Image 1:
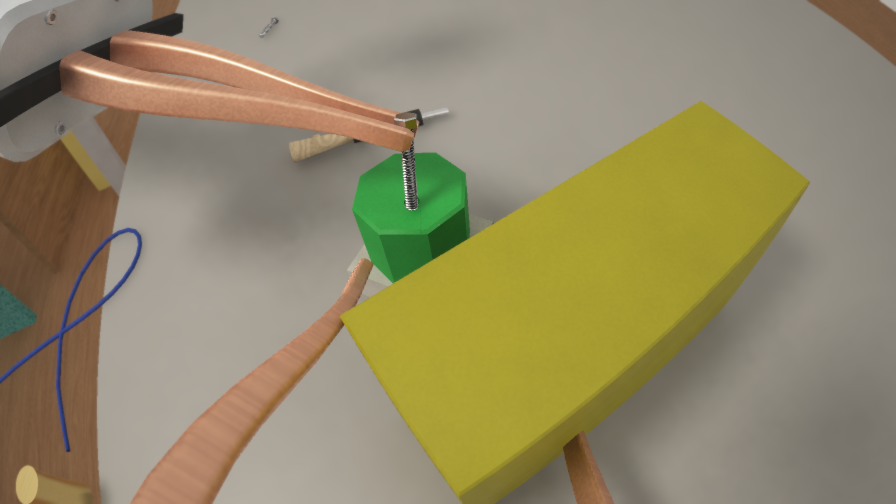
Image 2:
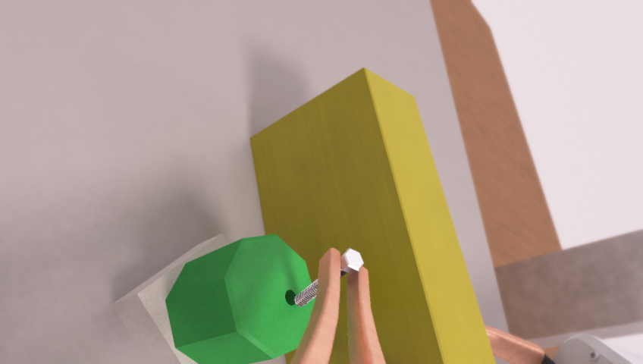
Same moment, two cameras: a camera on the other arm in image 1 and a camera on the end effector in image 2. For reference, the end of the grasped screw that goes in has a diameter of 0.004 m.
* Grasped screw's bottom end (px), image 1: (412, 207)
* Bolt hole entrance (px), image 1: (411, 201)
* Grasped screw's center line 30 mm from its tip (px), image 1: (405, 117)
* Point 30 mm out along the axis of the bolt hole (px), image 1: (396, 128)
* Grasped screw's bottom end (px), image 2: (299, 301)
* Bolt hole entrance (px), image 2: (290, 297)
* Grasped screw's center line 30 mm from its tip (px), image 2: (353, 259)
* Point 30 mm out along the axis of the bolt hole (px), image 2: (365, 275)
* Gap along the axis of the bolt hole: 0.7 mm
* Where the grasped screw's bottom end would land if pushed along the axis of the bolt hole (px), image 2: (297, 301)
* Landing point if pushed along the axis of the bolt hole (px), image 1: (412, 209)
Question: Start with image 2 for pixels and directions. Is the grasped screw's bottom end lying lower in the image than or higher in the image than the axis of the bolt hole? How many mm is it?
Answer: Lower, 1.9 mm
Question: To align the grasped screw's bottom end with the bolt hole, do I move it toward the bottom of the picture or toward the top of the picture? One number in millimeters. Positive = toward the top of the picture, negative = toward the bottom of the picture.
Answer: 1.9
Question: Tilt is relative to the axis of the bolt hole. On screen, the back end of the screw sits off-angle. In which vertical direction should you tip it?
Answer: Down
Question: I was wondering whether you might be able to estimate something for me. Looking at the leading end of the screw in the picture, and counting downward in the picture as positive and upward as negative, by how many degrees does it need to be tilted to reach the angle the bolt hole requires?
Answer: -13°
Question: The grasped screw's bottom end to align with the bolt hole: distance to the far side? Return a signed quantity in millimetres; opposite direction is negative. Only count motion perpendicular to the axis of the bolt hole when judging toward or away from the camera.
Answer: -2.7
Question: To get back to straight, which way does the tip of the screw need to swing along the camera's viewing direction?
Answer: Toward the camera
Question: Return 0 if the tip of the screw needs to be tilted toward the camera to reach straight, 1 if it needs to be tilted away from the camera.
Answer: 0
